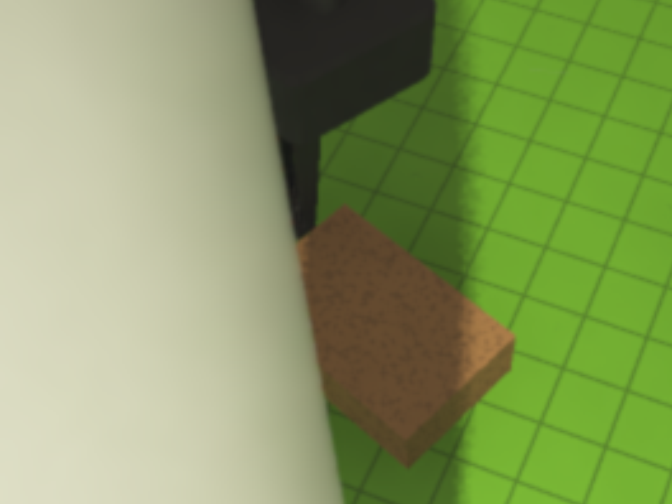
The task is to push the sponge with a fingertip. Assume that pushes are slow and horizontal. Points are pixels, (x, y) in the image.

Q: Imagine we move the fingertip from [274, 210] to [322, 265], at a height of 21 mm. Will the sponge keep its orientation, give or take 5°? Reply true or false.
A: true
